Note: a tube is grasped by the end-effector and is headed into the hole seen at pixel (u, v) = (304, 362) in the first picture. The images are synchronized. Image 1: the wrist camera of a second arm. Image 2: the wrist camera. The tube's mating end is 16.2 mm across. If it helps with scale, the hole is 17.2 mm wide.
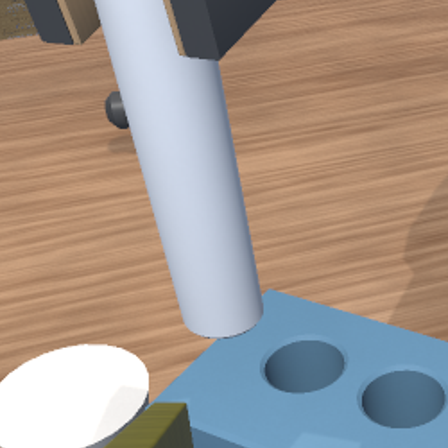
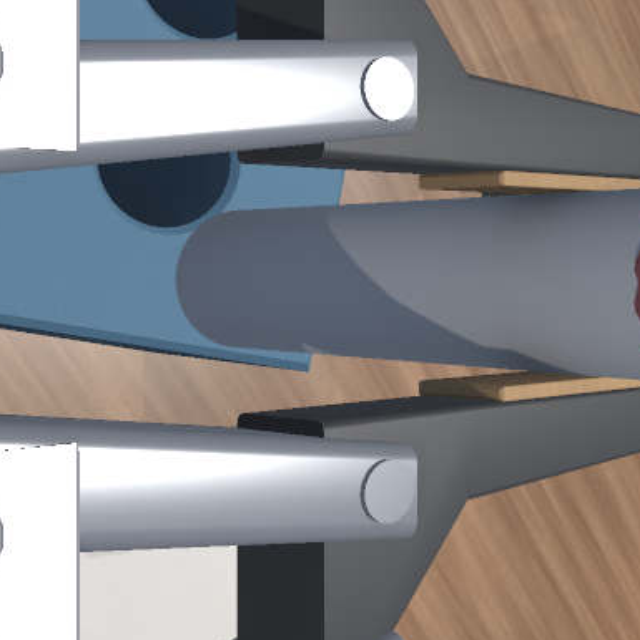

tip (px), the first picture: (224, 316)
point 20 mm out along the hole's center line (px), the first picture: (289, 285)
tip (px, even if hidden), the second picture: (237, 278)
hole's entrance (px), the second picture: (169, 157)
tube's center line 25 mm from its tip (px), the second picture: (351, 280)
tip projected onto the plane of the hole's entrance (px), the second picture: (189, 276)
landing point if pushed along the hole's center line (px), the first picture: (236, 360)
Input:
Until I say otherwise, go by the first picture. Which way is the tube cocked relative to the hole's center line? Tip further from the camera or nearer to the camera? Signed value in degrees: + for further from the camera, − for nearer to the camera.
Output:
-1
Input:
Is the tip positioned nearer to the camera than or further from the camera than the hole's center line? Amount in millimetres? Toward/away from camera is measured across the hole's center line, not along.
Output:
5.3 mm further
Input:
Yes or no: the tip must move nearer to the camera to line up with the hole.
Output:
yes
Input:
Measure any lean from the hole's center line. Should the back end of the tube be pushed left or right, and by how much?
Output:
Left, 2°
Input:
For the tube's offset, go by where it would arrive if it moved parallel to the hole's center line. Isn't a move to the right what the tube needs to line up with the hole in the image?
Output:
Yes
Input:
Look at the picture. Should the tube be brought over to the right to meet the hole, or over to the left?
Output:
right
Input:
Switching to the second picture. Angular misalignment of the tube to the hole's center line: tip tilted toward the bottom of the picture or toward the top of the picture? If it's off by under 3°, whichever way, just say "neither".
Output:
neither
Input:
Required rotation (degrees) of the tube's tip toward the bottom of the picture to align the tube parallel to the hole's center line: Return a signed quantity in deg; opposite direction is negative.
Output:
-1
